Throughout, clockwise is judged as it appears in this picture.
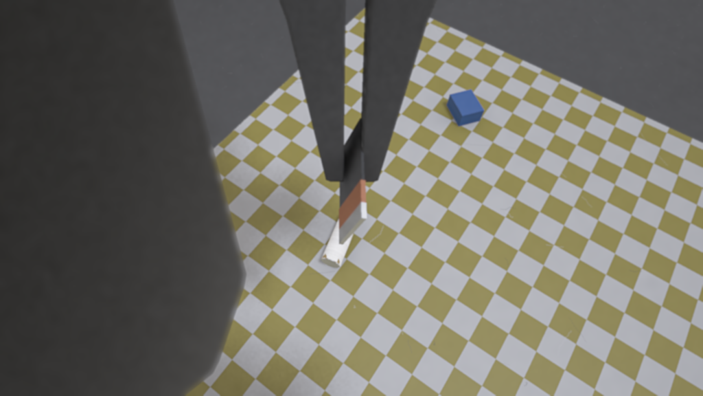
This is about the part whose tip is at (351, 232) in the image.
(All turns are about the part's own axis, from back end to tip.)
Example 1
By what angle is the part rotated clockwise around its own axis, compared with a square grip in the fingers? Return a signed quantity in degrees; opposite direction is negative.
18.5
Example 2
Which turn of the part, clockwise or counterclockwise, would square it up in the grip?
counterclockwise
